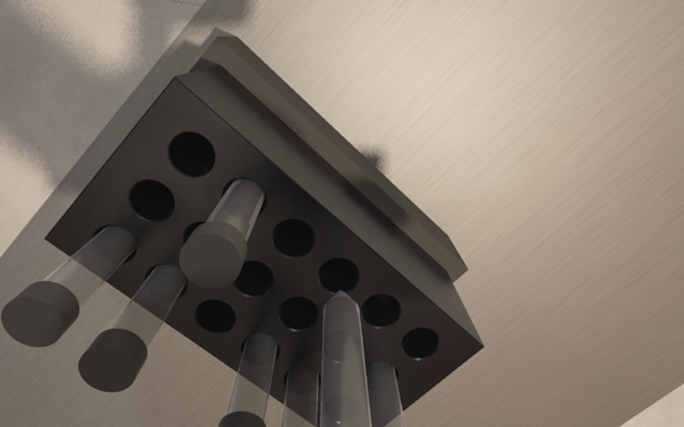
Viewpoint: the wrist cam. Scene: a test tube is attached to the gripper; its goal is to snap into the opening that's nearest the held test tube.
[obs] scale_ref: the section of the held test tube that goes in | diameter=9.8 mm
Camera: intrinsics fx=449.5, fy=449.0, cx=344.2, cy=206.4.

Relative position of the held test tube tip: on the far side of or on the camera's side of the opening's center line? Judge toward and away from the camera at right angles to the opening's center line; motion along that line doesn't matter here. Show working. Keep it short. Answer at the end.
Tip at (340, 294), opening at (338, 276)
Gap along the axis ≈ 1.0 mm
Pushed straight in, it lands at (340, 292)
Its miss has a component of 16.1 px away from the camera
Scale that way ≈ 3.02 px/mm
Offset = 16.1 / 3.02 = 5.3 mm
So: Far side
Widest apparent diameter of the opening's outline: 40 px
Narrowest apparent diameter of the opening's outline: 35 px
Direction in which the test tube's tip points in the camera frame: [-0.03, -0.35, 0.94]
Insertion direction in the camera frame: [-0.03, -0.35, 0.94]
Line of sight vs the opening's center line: 29°
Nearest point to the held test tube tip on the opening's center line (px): (338, 278)
